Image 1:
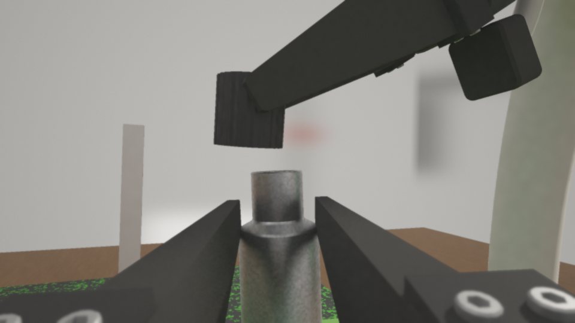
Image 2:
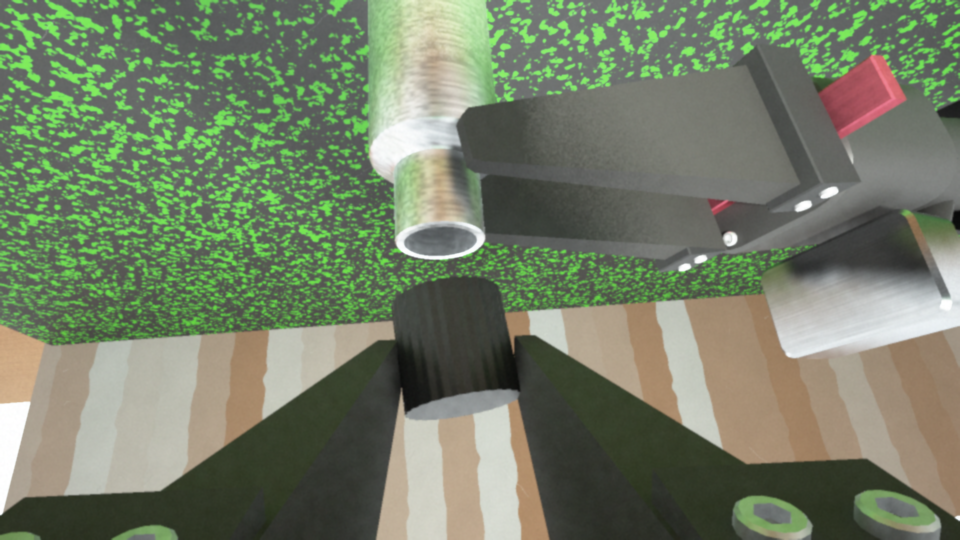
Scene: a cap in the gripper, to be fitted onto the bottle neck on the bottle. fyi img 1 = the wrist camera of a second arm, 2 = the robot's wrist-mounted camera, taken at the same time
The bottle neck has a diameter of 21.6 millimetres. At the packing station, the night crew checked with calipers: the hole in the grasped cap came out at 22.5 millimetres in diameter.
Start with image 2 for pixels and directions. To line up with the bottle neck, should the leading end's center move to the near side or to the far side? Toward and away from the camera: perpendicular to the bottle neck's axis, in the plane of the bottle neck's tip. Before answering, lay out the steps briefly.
Image 2: leading end at [445, 299], bottle neck at [440, 242]
Image 1: leading end at [248, 146], bottle neck at [276, 171]
Let g be the gap along the axis, d the offset away from image 2's camera, and s the offset to the right in image 2
s ≈ 0.5 mm
In image 2 it looks 14.5 mm out along the axis: 0.92 g + 0.4 d = 14.5
In image 1 it looks -10.9 mm across the axis (right is positive): -0.95 d + 0.32 s = -10.9
Solving: g = 10.7 mm, d = 11.6 mm
Answer: near side

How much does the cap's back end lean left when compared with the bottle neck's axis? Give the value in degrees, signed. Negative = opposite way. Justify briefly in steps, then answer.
Leading end at [445, 299]
20 mm back along its center line: [459, 376]
If it were straight, that would be at [450, 378]
The difference has a component of 8.9 px right
At about 4.18 px/mm, that's 8.9 / 4.18 = 2.1 mm
Its back end leans asin(2.1 / 20) = 6° that way, so its leading end points left
Answer: -6

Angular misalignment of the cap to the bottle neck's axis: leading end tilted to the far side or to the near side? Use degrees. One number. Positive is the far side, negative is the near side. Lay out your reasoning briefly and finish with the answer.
Leading end at [445, 299]
20 mm back along its center line: [459, 376]
If it were straight, that would be at [450, 378]
The difference has a component of 0.9 px to the near side
At about 0.7 px/mm, that's 0.9 / 0.7 = 1.3 mm
Its back end leans asin(1.3 / 20) = 4° that way, so its leading end points to the far side
Answer: +4
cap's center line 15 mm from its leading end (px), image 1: [250, 108]
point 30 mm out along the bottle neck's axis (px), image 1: [273, 99]
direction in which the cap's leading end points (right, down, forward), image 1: [-0.07, 0.99, 0.08]
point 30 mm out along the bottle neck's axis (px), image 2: [447, 367]
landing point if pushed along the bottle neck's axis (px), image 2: [443, 260]
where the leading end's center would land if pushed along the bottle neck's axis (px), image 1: [249, 172]
